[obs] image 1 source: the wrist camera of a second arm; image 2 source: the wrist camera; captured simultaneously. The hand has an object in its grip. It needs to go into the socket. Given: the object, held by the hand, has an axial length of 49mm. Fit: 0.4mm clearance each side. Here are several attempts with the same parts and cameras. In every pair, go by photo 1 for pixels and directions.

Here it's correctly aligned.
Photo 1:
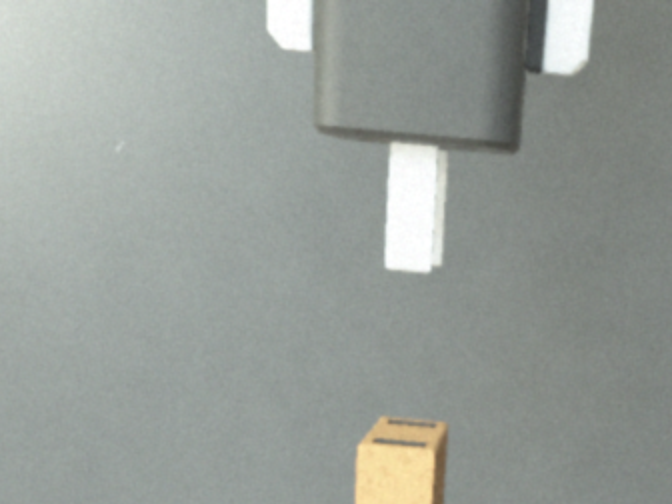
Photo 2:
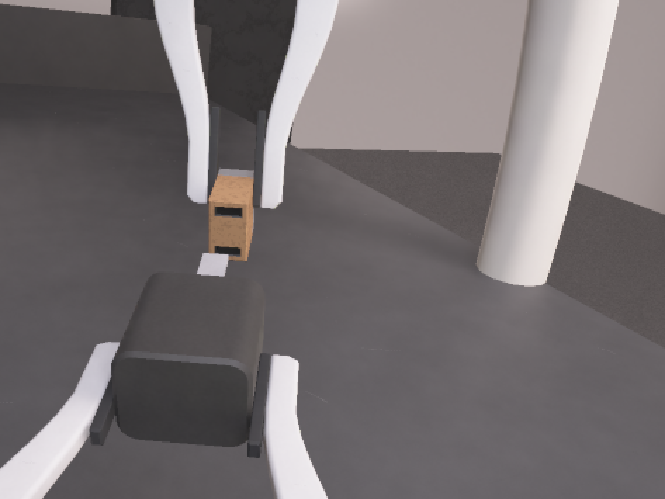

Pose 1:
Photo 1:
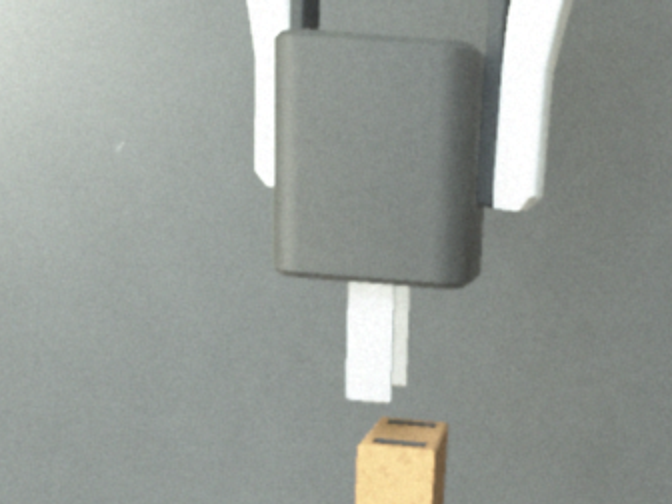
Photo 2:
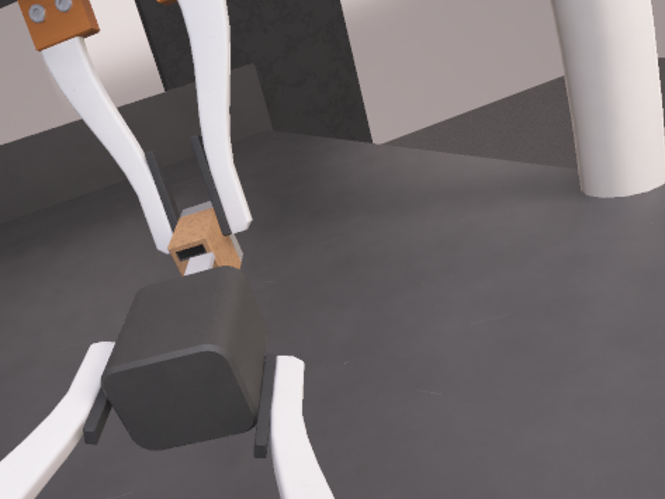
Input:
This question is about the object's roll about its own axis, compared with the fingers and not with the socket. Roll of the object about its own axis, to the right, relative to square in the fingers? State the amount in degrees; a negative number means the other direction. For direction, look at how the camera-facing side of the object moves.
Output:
21
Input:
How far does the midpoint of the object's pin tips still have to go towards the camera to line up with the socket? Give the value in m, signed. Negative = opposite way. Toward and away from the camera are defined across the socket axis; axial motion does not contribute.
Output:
0.000
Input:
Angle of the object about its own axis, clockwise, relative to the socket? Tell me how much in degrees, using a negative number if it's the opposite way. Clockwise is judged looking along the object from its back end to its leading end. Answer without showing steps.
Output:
2
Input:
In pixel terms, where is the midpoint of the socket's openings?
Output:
[406, 432]

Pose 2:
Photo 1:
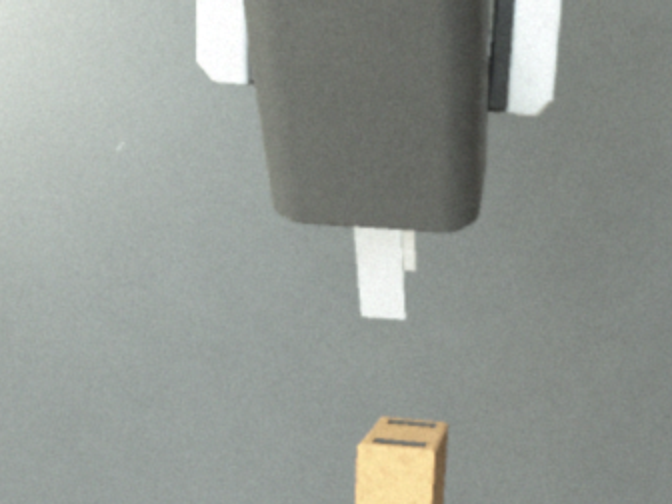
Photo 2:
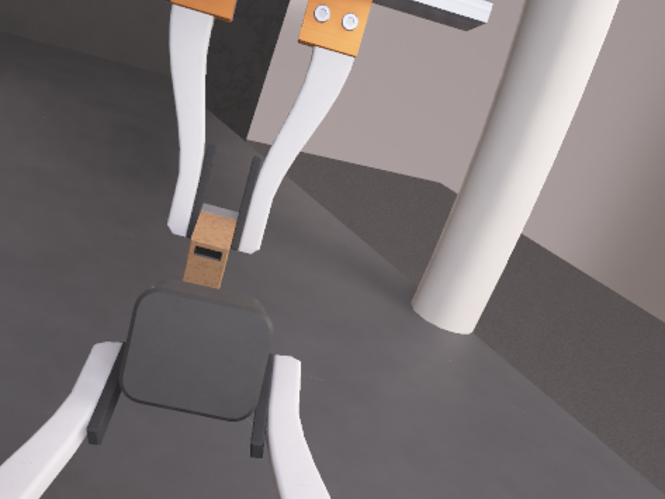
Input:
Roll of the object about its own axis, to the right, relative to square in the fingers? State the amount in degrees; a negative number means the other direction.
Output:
-9
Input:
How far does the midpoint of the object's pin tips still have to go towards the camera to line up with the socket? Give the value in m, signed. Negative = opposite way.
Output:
0.004
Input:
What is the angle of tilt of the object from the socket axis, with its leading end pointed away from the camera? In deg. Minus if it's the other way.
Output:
29
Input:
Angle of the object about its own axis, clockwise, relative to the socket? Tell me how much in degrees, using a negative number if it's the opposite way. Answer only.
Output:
-2
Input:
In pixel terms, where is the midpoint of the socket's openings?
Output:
[406, 432]

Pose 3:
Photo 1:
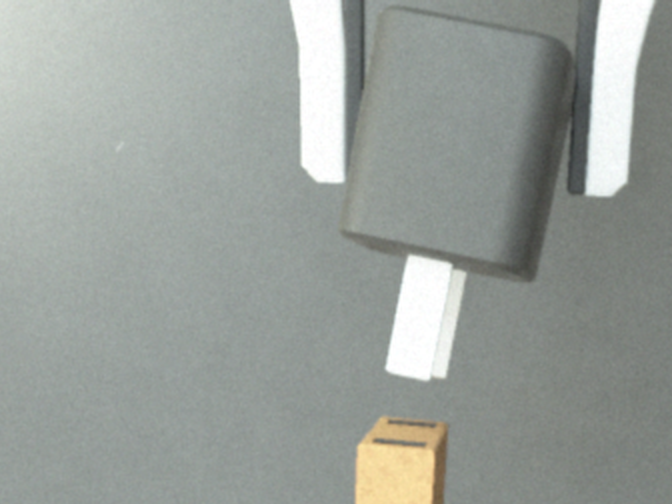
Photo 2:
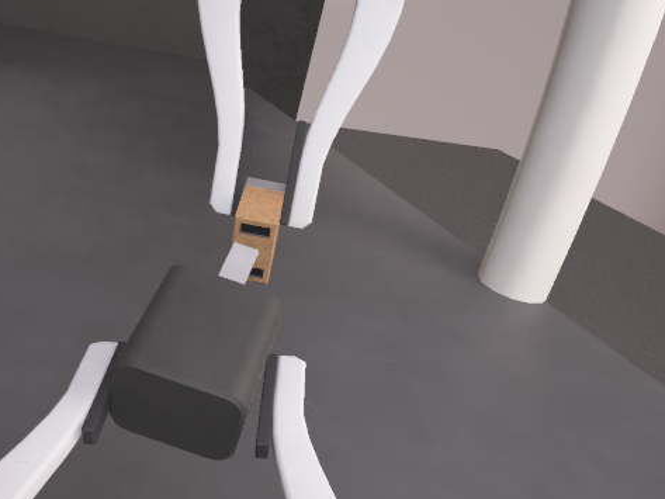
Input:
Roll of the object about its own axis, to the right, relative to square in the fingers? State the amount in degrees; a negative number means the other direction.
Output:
-10
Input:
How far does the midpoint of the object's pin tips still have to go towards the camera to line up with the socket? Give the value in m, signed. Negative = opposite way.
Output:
-0.001
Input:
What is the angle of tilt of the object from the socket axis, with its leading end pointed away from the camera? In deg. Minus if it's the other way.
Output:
-7
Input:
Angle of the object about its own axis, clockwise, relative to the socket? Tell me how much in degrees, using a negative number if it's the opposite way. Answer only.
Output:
5
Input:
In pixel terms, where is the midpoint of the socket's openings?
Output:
[406, 432]

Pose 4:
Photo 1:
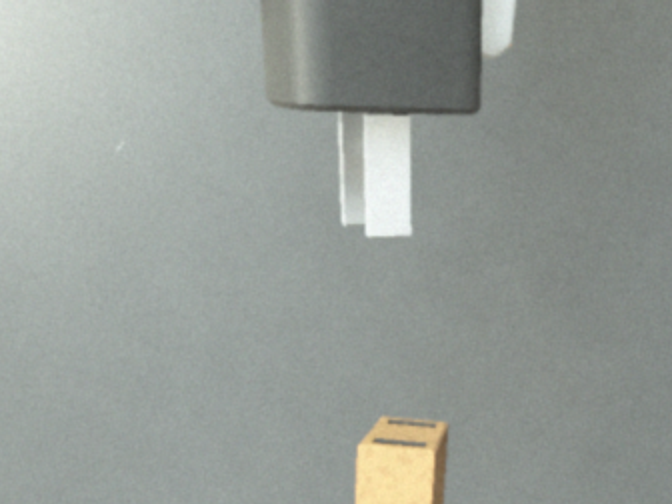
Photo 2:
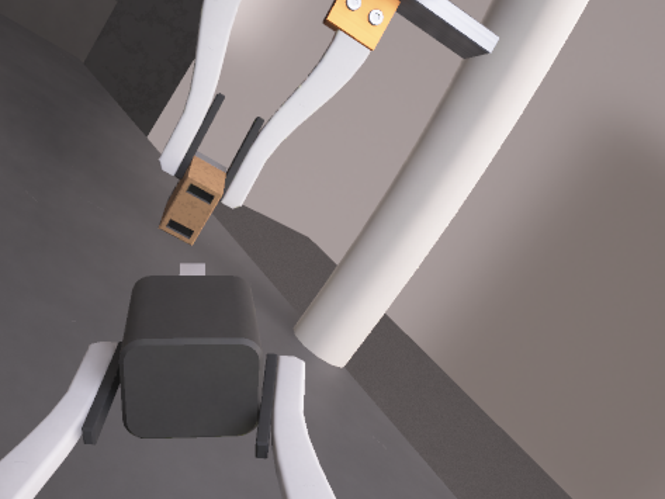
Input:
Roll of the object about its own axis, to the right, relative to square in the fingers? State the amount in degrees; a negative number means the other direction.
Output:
1
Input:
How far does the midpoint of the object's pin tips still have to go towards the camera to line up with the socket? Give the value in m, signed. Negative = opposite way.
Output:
0.007
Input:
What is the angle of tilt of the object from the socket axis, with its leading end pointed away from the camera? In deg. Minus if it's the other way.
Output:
6
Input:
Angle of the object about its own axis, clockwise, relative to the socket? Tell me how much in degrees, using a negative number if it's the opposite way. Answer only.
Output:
-28
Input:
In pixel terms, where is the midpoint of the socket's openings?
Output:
[406, 432]

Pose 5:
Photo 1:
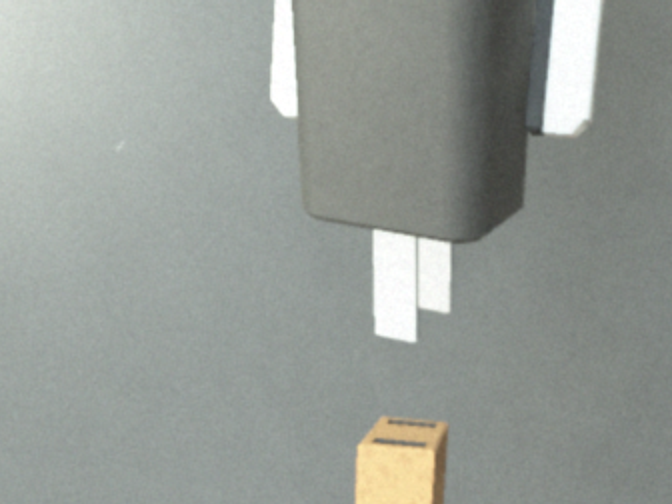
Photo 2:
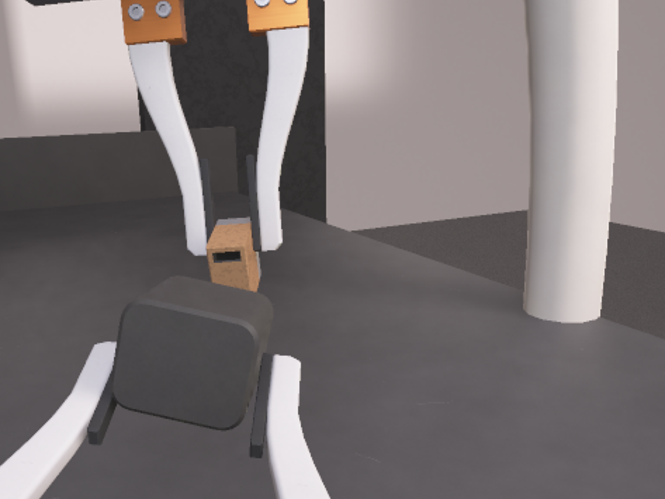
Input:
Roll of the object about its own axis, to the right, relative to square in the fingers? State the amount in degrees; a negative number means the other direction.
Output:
-7
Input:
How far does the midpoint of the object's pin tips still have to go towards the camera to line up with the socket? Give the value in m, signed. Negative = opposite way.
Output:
0.004
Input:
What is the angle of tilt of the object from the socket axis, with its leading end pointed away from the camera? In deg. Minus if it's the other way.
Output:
15
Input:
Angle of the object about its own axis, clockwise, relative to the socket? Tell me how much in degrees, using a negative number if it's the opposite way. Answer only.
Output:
16
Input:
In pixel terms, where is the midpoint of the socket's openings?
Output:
[406, 432]
